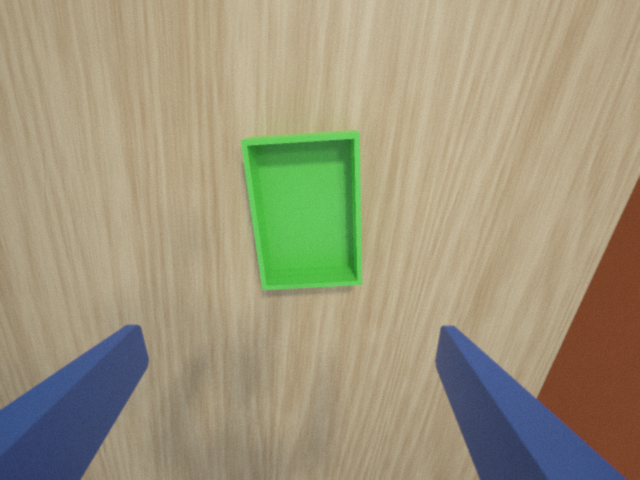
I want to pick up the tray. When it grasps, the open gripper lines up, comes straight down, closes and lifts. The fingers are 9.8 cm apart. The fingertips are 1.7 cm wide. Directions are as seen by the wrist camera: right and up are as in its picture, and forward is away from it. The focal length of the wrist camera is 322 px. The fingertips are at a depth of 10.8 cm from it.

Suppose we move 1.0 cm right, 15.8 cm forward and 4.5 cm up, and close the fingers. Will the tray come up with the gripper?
No.

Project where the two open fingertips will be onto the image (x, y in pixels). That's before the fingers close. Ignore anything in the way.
(261, 227) and (380, 227)

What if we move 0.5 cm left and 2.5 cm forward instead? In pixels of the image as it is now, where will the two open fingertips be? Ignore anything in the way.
(166, 323) and (402, 324)

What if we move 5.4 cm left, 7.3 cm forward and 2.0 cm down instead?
(118, 336) and (293, 337)

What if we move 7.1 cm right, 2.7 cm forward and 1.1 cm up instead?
(349, 297) and (582, 297)

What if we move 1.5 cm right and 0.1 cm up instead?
(188, 341) and (481, 342)

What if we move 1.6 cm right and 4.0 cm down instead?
(193, 461) and (486, 463)

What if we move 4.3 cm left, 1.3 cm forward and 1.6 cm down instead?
(48, 375) and (310, 376)

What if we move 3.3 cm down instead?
(145, 440) and (437, 442)

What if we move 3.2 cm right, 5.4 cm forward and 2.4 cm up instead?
(266, 261) and (461, 261)
